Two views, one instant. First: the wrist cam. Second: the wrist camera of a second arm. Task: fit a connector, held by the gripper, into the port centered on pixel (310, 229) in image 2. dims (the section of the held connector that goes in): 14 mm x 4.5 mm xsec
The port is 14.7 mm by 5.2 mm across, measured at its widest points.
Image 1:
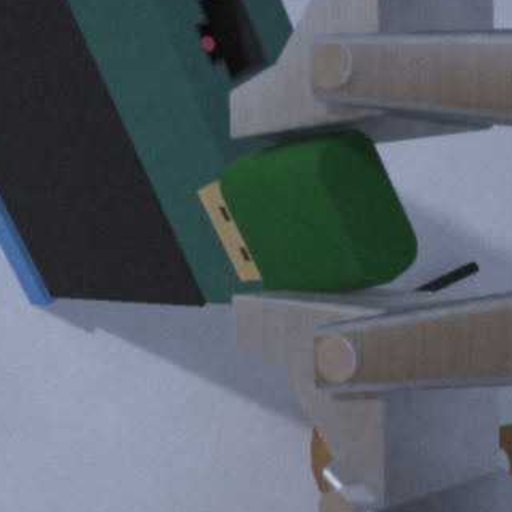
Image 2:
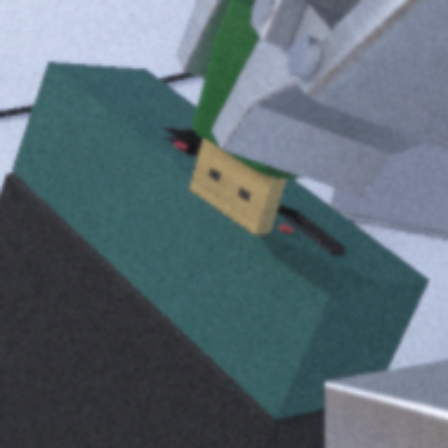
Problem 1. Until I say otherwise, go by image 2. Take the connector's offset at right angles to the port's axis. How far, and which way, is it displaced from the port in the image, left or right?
11.0 mm left

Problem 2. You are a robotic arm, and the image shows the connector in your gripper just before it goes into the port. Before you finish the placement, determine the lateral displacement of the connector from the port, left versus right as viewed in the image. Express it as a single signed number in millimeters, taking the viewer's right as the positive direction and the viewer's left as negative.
-11.0 mm

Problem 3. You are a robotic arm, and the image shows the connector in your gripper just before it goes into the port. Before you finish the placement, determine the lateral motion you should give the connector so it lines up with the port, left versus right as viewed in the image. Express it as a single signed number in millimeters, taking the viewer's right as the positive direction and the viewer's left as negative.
+11.0 mm

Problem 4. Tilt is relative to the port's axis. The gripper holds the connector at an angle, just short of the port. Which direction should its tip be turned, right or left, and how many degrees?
Left, 5.4 degrees

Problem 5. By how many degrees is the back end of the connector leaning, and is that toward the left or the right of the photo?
5.4°, toward the left.

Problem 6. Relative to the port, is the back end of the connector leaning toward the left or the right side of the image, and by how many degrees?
Toward the left side, 5.4 degrees

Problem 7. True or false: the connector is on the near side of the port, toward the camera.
True
